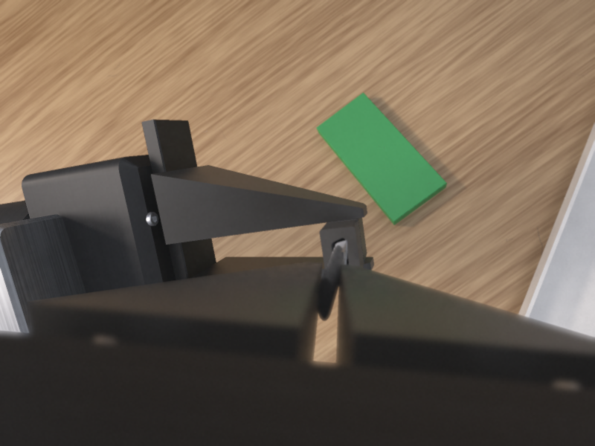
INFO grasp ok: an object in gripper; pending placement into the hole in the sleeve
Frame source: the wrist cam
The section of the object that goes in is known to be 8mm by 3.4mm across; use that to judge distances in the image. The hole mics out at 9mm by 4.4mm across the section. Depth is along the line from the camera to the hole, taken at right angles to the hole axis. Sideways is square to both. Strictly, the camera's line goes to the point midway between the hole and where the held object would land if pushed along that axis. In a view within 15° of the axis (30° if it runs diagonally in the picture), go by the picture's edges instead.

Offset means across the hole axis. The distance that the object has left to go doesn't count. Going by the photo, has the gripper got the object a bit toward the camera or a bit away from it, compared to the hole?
A bit toward the camera, 1.8 mm.
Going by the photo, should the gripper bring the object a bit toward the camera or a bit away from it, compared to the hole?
A bit away from the camera, 1.8 mm.
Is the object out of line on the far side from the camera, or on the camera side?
On the camera side, 1.8 mm.
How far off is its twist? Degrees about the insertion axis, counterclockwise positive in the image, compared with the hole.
-10.5
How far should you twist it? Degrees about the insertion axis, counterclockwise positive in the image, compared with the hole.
+10.5
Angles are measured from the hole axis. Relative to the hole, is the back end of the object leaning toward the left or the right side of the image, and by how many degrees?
Toward the right side, 2.0 degrees
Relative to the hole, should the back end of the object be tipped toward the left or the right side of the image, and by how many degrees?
Toward the left side, 2.0 degrees
